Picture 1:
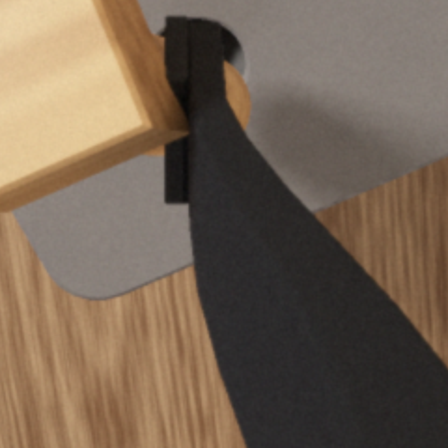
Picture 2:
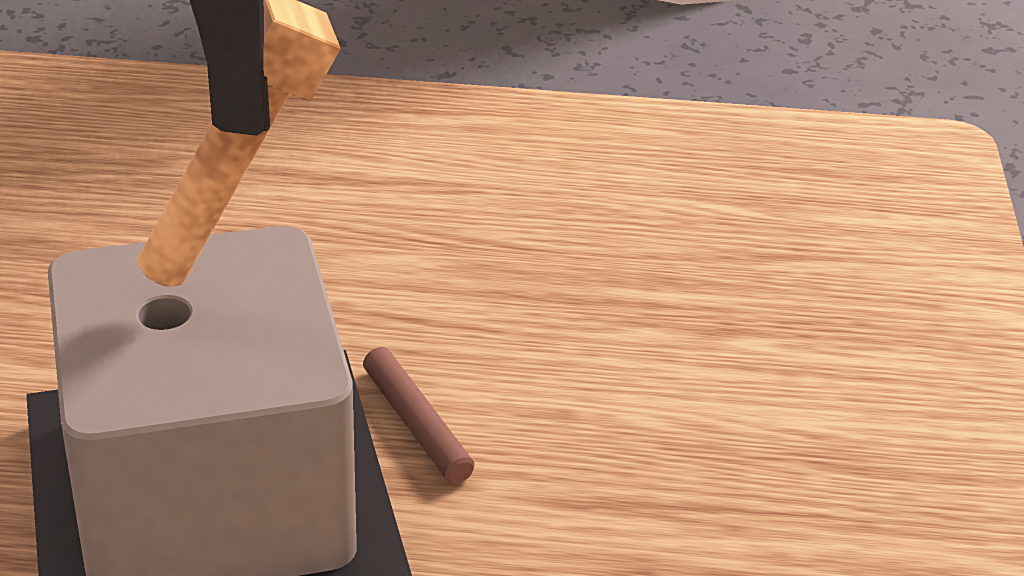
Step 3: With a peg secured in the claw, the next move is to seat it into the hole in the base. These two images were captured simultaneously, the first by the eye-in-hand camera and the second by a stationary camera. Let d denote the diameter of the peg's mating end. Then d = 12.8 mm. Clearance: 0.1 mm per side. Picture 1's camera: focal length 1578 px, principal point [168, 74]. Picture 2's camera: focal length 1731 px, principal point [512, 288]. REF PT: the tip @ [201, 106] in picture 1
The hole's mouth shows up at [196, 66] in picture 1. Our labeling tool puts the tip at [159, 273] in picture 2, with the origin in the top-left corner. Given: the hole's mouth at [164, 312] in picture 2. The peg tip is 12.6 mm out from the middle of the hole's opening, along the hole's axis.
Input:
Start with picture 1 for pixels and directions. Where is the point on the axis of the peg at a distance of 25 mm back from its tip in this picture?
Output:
[157, 97]
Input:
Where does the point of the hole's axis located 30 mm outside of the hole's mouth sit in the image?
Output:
[207, 167]
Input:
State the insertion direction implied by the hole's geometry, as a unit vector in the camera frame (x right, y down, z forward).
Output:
[-0.03, -0.39, 0.92]
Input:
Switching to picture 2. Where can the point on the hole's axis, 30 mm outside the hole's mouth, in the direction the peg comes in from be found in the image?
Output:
[153, 216]
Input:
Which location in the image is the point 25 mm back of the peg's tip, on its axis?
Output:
[202, 194]
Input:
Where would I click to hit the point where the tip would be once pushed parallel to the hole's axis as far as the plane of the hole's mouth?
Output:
[163, 312]
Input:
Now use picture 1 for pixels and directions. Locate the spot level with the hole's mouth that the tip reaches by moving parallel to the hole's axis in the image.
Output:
[197, 67]
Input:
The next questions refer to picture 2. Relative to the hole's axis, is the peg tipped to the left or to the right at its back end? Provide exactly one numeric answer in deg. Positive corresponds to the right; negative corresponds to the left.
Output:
30
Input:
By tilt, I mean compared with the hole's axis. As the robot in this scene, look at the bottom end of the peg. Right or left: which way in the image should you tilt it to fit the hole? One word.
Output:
right
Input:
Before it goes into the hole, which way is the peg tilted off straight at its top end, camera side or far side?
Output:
Far side
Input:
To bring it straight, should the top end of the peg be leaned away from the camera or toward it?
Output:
Lean it 3 degrees toward the camera.
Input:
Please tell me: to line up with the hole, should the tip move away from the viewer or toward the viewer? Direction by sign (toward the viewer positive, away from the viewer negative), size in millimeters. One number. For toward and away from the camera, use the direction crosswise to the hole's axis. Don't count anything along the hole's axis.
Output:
-0.1
